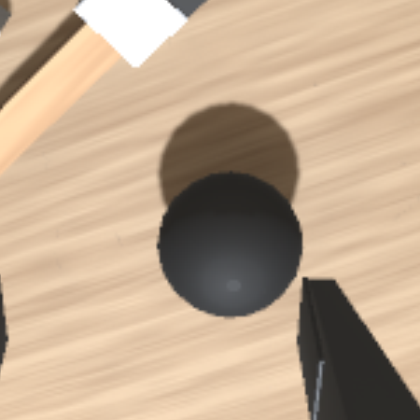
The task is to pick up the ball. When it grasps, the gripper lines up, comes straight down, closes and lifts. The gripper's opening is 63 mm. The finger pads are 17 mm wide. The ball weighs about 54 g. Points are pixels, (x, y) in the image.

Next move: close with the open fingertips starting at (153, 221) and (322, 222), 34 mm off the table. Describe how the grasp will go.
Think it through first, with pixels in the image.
Way in: clear.
The fingers overlap it by 21 mm from their tips.
Width at the pads: 51 mm
Once gripped, the pads press on it about 15° from head-on.
Weight: about 54 g
Center of mass: (230, 244), 14 mm horizontally from the middle of where it's gripped
The pads can hold that.
Answer: It's held firmly, and lifts cleanly.
